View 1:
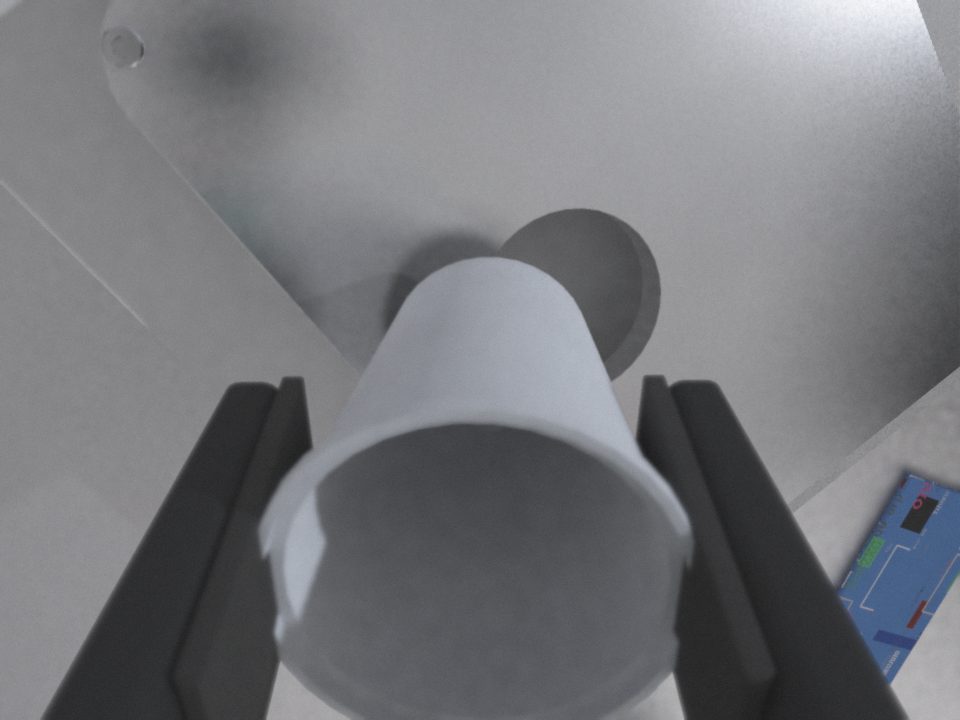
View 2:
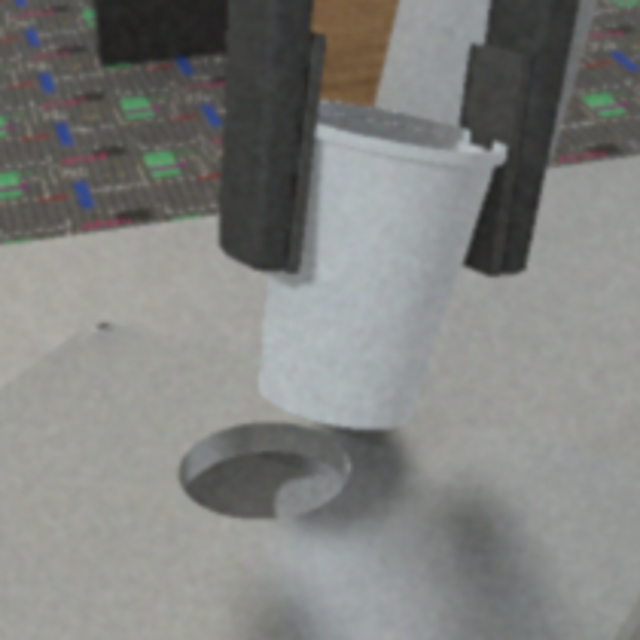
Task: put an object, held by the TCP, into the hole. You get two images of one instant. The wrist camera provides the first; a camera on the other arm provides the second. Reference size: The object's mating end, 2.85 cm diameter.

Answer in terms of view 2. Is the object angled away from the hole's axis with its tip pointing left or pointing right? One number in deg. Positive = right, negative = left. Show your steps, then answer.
Tip at (335, 400)
50 mm back along its center line: (390, 128)
If it were straight, that would be at (328, 144)
The difference has a component of 65.9 px right
At about 5.92 px/mm, that's 65.9 / 5.92 = 11.1 mm
Its back end leans asin(11.1 / 50) = 13° that way, so its tip points left
Final answer: -13
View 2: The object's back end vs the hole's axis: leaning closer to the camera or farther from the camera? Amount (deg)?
14° farther
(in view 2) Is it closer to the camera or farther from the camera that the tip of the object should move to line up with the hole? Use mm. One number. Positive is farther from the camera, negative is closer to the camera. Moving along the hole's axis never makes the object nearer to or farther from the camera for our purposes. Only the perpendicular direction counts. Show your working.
View 2: tip at (335, 400), hole at (263, 468)
View 1: tip at (490, 349), hole at (571, 306)
Let g be the gap along the axis, d the offset away from view 2's camera, and s the offset to the right in view 2
s ≈ 13.5 mm
In view 2 it looks 11.7 mm out along the axis: 0.82 g + 0.57 d - 0.02 s = 11.7
In view 1 it looks 11.9 mm across the axis (down is positive): 0.97 d + 0.26 s = 11.9
Solving: g = 8.6 mm, d = 8.6 mm
Final answer: -8.6
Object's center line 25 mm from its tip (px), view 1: (484, 445)
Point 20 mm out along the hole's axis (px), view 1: (624, 346)
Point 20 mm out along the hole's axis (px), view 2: (258, 374)
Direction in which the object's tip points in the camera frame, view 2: [-0.18, 0.93, 0.31]
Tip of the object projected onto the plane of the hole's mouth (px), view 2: (336, 438)
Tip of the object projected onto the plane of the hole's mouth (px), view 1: (475, 332)
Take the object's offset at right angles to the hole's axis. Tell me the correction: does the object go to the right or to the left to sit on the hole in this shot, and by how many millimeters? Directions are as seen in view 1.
To the right, 15.8 millimeters
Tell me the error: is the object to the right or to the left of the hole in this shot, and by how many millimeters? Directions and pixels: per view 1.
To the left, 15.8 millimeters
